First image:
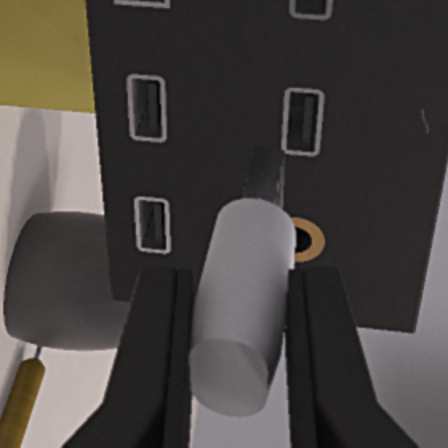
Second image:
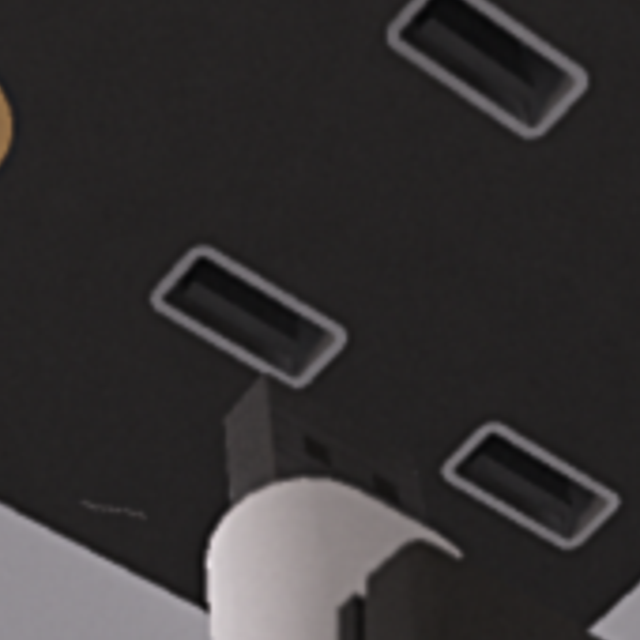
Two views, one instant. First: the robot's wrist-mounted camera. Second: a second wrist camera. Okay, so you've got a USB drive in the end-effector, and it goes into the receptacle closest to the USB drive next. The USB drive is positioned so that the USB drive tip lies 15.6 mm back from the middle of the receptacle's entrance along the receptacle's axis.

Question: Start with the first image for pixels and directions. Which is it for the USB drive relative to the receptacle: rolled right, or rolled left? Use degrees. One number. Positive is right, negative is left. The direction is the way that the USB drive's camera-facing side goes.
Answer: -1

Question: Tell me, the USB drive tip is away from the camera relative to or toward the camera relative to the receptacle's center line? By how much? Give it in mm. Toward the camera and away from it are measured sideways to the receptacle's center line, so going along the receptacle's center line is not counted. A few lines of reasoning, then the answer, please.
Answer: The first image: tip at (268, 178), receptacle at (302, 122)
The second image: tip at (319, 436), receptacle at (249, 318)
Let g be the gap along the axis, d the offset away from the first image's camera, and s the offset to the right in the first image
s ≈ -4.5 mm
In the first image it looks 8.5 mm out along the axis: 0.63 g + 0.78 d + 0.02 s = 8.5
In the second image it looks 7.5 mm out along the axis: 0.6 g - 0.52 d + 0.61 s = 7.5
Solving: g = 15.7 mm, d = -1.6 mm
=> Toward, 1.6 mm

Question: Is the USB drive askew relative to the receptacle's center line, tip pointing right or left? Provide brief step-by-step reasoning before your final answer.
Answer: Tip at (268, 178)
30 mm back along its center line: (231, 362)
If it were straight, that would be at (247, 364)
The difference has a component of 16.6 px left
At about 8.84 px/mm, that's 16.6 / 8.84 = 1.9 mm
Its tail end leans asin(1.9 / 30) = 4° that way, so its tip points right
=> Right

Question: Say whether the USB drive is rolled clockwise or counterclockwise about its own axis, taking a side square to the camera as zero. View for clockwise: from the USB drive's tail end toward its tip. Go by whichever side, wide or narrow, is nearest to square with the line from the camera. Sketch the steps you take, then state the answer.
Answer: Across its tip, its midline runs from (253, 176) to (283, 180)
Square to the camera, that would run from (254, 174) to (283, 181)
So it's rolled about 8° counterclockwise
=> Counterclockwise

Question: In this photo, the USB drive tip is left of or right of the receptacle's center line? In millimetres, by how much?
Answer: Left, 4.5 mm

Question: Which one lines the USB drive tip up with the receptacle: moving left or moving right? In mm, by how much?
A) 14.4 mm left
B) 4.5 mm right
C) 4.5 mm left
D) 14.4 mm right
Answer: B
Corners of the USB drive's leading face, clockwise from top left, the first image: (254, 144), (285, 148), (282, 210), (253, 206)
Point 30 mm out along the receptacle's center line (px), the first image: (293, 267)
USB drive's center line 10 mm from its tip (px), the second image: (336, 544)
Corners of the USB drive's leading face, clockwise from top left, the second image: (265, 367), (415, 453), (372, 501), (222, 418)
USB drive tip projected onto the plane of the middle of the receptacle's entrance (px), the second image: (306, 288)
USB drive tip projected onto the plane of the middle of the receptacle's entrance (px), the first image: (276, 112)
